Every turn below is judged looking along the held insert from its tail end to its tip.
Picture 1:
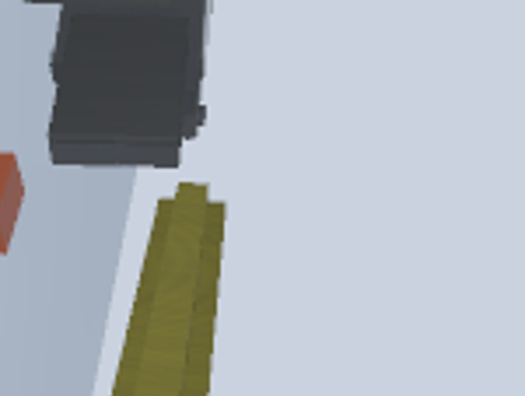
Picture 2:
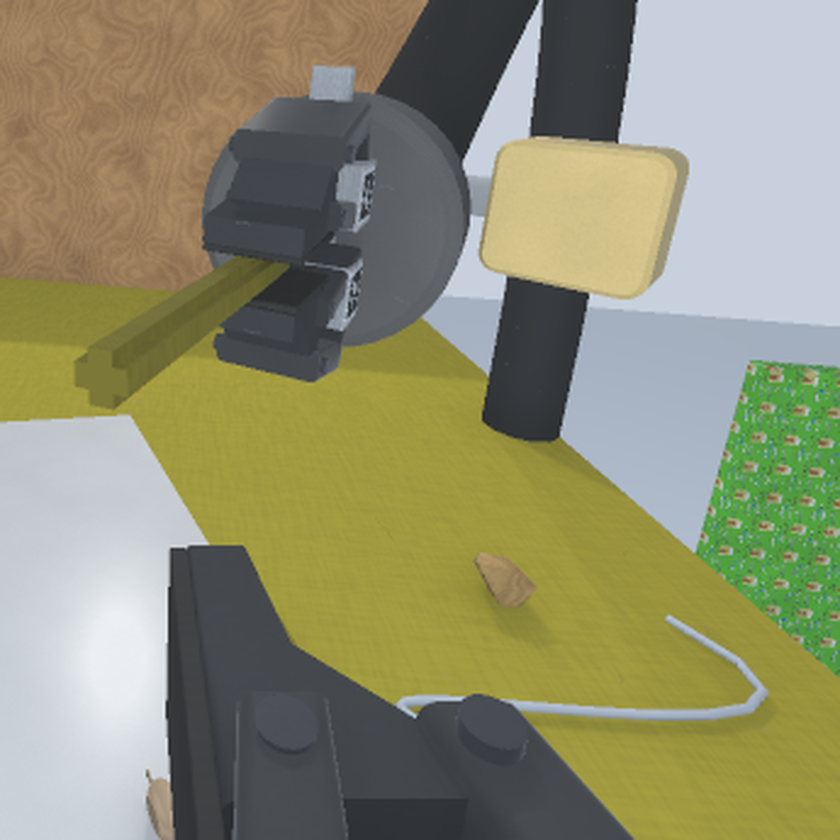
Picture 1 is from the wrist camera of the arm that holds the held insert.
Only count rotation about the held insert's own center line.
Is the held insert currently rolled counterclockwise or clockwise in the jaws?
Clockwise
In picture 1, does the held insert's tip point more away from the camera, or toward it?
Away
